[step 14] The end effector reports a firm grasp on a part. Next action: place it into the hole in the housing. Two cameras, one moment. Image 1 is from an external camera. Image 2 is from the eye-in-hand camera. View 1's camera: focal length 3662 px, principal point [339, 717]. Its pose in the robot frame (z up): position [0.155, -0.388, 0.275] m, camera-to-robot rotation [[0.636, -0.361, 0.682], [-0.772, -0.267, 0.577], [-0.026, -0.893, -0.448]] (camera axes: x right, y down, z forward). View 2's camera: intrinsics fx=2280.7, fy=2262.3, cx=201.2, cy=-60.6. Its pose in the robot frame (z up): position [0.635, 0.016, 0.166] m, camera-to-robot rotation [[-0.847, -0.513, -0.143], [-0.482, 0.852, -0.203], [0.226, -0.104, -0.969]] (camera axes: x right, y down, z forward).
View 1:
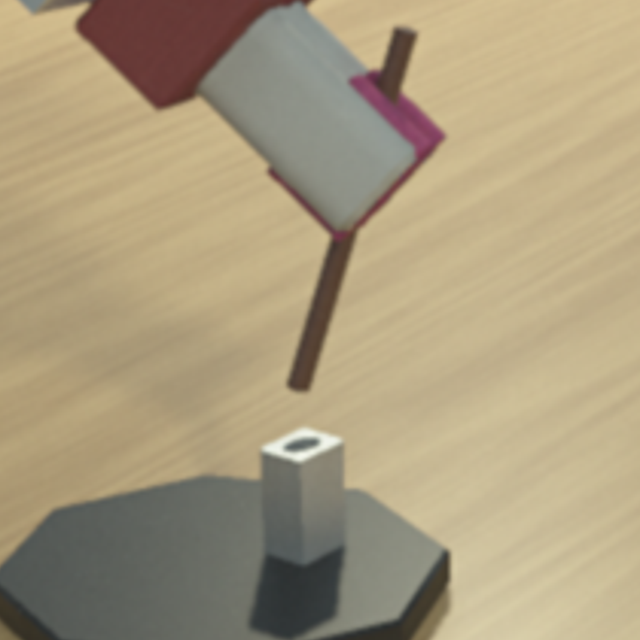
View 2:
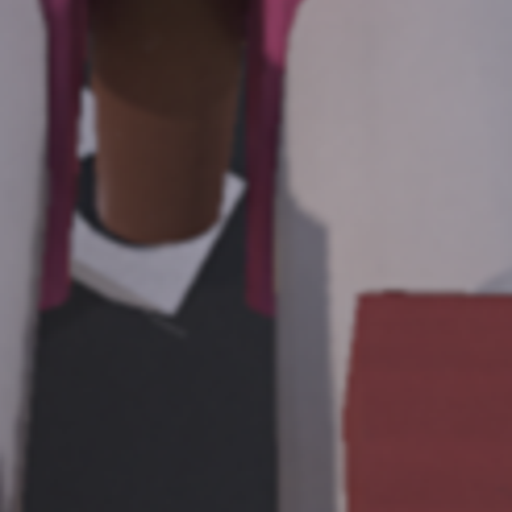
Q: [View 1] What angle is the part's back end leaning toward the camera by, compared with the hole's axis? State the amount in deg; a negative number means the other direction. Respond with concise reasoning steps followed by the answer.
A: If it were straight, the part would be seen about 69° from end-on
It's seen about 77° from end-on
Its back end leans 77 - 69 = 8° away from the camera, so its tip points toward the camera
=> -8
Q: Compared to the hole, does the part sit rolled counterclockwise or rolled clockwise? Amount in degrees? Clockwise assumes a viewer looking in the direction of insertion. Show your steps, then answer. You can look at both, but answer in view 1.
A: Across its tip, its midline runs from [286, 384] to [309, 392]
Matched to the hole, that would run from [288, 383] to [307, 392]
So it's rolled about 26° counterclockwise
=> counterclockwise, 26°
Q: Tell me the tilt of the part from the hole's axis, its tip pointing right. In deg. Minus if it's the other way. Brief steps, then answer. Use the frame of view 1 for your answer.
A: Tip at [297, 388]
50 mm back along its center line: [380, 116]
If it were straight, that would be at [288, 113]
The difference has a component of 91.8 px right
At about 5.87 px/mm, that's 91.8 / 5.87 = 15.6 mm
Its back end leans asin(15.6 / 50) = 18° that way, so its tip points left
=> -18
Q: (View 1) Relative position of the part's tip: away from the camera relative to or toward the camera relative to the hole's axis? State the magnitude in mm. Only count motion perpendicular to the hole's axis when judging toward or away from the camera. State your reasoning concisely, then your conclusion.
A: Tip at [297, 388], hole at [302, 444]
Gap along the axis ≈ 10.7 mm
Pushed straight in, it lands at [299, 444]
Its miss has a component of 0.4 px away from the camera
Scale that way ≈ 2.14 px/mm
Offset = 0.4 / 2.14 = 0.2 mm
=> away, 0.2 mm
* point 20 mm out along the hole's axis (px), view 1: [298, 338]
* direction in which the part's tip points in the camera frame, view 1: [-0.29, 0.91, 0.30]
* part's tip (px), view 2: [160, 209]
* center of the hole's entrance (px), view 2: [126, 200]
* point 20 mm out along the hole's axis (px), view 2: [199, 203]
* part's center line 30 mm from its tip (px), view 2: [167, 28]
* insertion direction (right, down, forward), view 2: [-0.23, 0.10, 0.97]
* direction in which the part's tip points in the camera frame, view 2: [-0.03, 0.38, 0.92]
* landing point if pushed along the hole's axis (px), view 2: [124, 207]
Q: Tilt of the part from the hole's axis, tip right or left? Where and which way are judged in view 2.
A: right
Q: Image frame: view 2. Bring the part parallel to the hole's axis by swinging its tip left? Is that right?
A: yes
